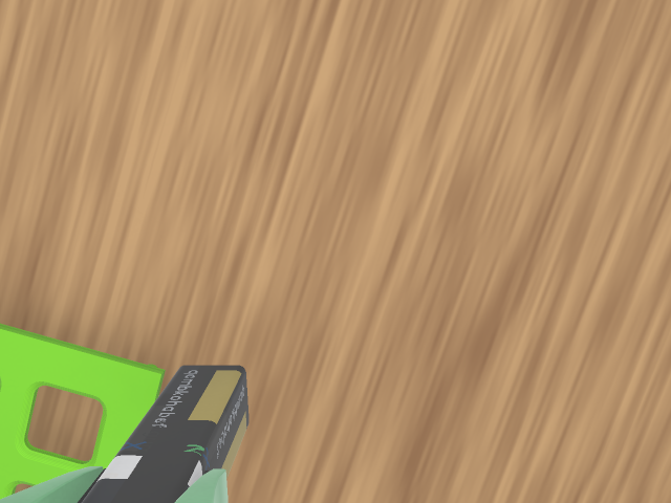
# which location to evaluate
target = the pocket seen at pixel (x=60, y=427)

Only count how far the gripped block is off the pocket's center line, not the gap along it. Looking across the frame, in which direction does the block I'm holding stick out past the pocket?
To the right.
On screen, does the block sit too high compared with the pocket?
Yes
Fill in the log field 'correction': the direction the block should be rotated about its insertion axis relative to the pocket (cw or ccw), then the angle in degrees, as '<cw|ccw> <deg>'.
cw 17
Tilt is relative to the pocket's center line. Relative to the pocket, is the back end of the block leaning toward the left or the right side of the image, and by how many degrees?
Toward the left side, 2 degrees
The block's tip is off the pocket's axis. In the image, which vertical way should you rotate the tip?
Down
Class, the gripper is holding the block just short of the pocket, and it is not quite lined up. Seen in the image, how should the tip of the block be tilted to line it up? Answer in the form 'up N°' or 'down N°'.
down 5°
